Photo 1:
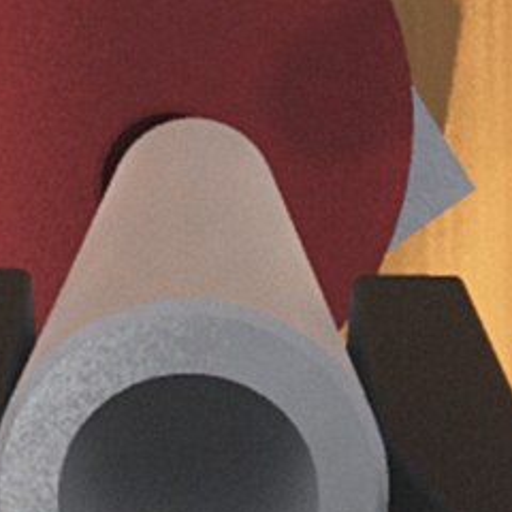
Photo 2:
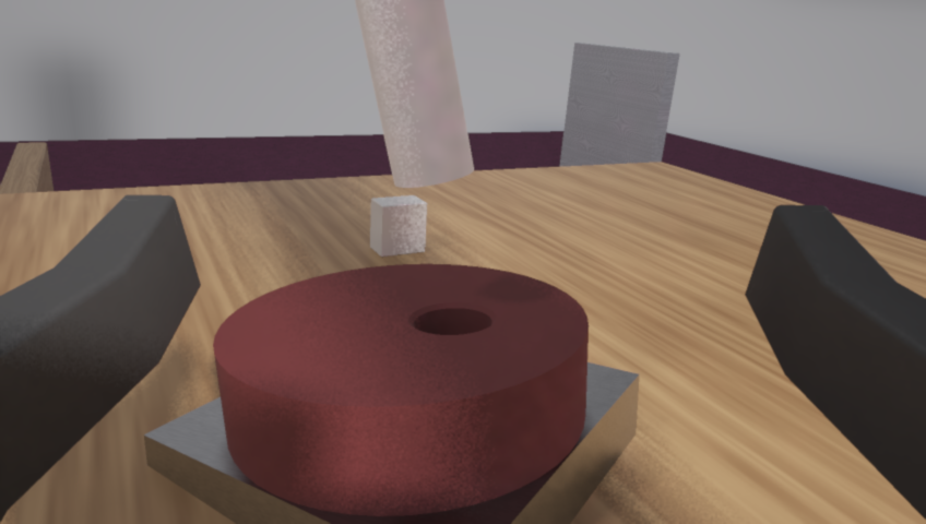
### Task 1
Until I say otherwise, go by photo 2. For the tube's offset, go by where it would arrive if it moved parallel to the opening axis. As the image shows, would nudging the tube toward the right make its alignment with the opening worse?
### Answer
No
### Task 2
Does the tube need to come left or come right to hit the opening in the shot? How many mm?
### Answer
Right, 4 mm
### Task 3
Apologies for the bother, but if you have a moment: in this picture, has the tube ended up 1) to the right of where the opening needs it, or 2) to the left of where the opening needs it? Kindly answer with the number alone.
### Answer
2
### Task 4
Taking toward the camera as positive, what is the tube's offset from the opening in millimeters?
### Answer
-3 mm
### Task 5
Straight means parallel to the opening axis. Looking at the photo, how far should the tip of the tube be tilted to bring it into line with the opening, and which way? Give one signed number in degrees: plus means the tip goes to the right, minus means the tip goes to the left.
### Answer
-9°
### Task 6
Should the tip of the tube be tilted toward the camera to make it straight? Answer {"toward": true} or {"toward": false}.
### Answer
{"toward": true}
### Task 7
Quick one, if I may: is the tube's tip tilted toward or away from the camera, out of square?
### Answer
Away
